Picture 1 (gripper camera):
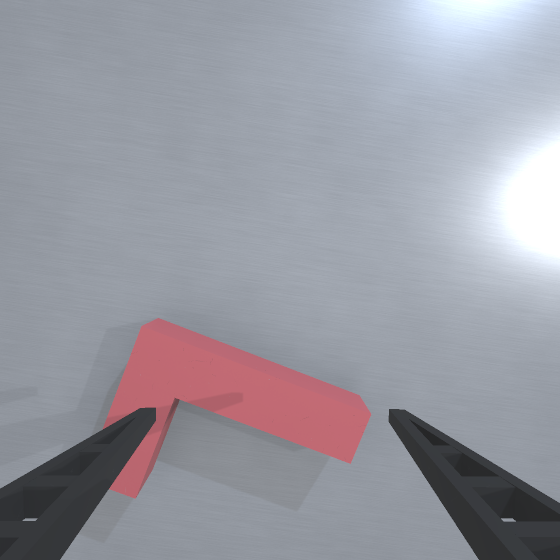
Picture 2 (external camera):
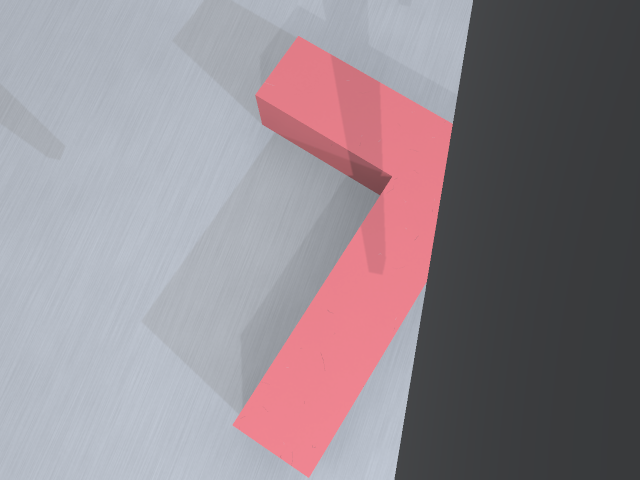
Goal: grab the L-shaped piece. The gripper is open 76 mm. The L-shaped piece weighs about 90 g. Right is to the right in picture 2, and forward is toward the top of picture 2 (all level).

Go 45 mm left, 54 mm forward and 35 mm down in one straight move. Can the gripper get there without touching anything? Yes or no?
Yes
